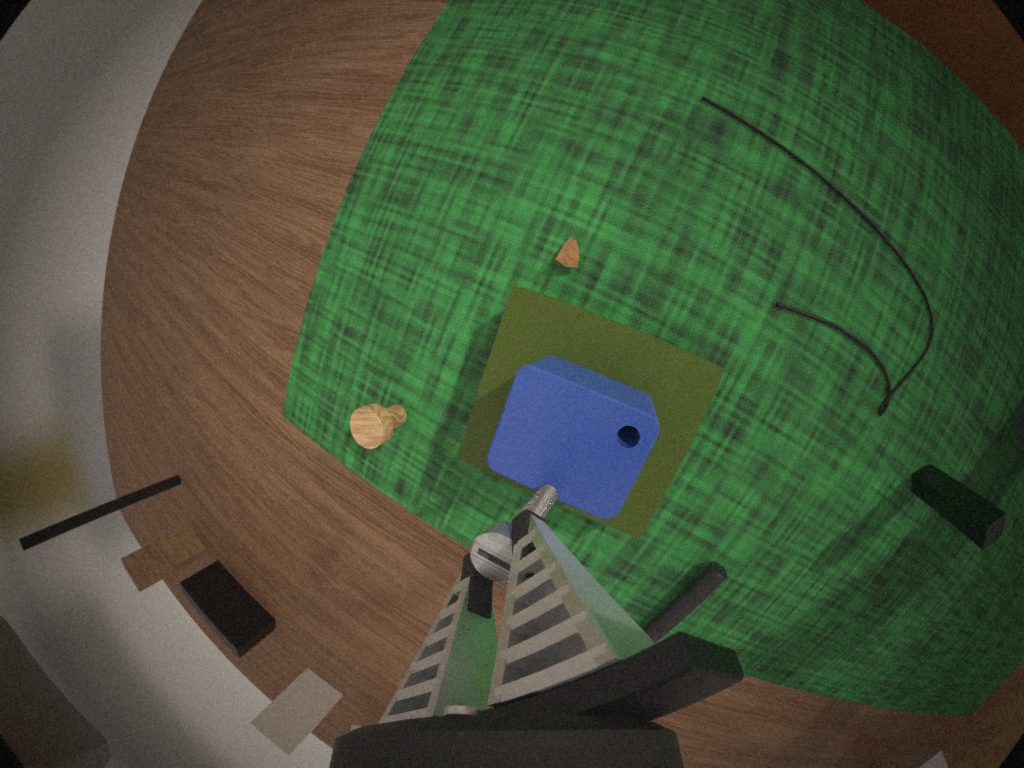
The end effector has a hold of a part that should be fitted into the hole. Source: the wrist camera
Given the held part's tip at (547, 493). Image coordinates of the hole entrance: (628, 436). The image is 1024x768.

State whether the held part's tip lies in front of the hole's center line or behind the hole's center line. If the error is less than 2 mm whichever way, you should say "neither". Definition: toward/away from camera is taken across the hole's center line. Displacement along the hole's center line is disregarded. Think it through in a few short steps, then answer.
Tip at (547, 493), hole at (628, 436)
Gap along the axis ≈ 1.8 mm
Pushed straight in, it lands at (548, 492)
Its miss has a component of 75.5 px away from the viewer
Scale that way ≈ 2.45 px/mm
Offset = 75.5 / 2.45 = 30.8 mm
Final answer: Behind
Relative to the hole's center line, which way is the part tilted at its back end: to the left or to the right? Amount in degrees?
4 deg left
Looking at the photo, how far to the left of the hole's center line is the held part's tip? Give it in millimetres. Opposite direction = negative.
+22.9
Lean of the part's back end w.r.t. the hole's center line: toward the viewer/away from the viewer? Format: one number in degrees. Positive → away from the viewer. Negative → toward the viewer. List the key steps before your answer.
If it were straight, the part would be seen about 28° from end-on
It's seen about 23° from end-on
Its back end leans 28 - 23 = 5° toward the viewer, so its tip points away from the viewer
Final answer: -5
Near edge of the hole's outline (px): (631, 426)
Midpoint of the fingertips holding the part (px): (502, 539)
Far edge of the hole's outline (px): (624, 447)
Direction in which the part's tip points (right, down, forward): [0.33, -0.05, 0.94]
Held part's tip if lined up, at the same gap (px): (628, 438)
